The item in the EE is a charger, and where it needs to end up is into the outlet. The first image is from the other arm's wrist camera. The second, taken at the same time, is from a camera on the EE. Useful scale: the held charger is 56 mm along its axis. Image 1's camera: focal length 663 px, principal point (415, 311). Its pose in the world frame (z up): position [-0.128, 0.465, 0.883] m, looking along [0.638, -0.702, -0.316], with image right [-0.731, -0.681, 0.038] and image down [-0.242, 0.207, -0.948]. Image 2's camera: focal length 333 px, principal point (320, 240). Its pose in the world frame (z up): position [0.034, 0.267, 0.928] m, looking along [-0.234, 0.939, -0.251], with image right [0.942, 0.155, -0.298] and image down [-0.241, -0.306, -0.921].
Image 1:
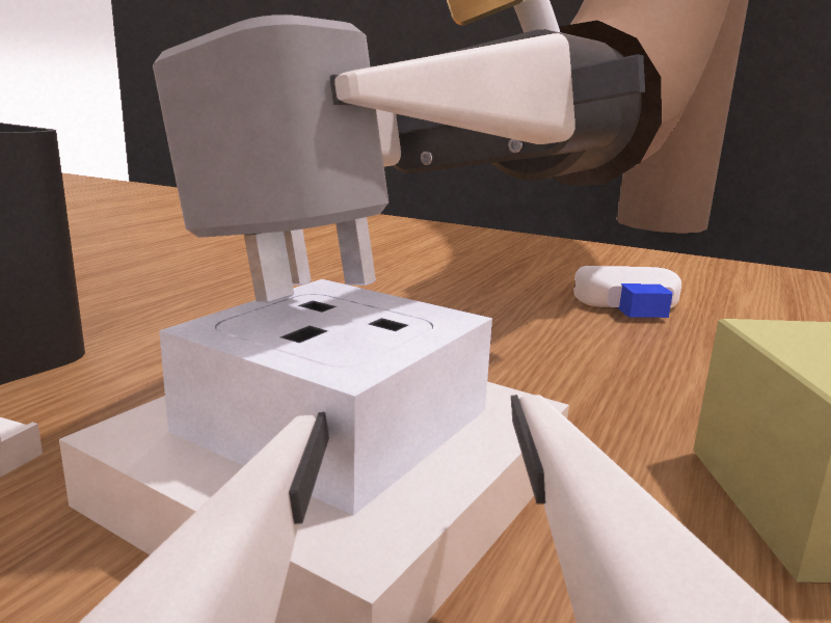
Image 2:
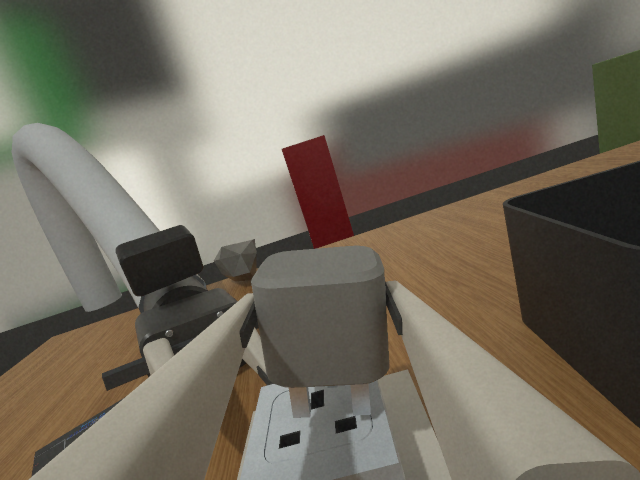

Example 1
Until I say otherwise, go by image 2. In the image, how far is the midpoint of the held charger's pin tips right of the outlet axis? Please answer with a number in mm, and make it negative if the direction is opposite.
8.0

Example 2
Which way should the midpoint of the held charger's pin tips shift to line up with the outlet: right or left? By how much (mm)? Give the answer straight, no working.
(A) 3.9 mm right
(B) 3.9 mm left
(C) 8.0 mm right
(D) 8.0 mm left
D

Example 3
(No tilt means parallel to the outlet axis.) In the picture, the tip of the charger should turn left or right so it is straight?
right

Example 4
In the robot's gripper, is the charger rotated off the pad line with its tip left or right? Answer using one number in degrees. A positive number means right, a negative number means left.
0

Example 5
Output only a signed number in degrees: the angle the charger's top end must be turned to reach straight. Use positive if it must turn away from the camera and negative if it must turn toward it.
3

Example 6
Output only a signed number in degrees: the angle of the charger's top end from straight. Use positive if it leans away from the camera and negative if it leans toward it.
-3

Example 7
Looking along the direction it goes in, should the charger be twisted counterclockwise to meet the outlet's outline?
Yes.

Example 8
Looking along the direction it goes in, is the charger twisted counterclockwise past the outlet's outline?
No.
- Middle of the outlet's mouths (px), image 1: (326, 325)
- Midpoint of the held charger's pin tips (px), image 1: (299, 292)
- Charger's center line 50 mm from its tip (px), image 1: (262, 71)
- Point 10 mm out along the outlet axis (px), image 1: (326, 284)
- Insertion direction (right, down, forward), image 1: [-0.04, 0.95, 0.32]
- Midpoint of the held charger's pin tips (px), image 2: (332, 394)
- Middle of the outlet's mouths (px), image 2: (317, 412)
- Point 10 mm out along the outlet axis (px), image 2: (309, 392)
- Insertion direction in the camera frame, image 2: [0.30, 0.92, 0.25]
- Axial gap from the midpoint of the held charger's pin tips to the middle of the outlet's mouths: 6.4 mm
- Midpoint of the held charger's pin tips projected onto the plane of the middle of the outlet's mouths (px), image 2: (336, 407)
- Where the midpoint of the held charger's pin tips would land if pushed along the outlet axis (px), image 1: (300, 317)

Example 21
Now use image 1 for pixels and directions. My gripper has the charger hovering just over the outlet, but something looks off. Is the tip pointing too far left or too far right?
Too far right.

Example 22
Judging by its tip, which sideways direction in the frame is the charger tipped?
Right

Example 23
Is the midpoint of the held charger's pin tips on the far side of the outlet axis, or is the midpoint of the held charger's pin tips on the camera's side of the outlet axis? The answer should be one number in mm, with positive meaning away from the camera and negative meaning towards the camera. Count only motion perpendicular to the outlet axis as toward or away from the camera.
5.5
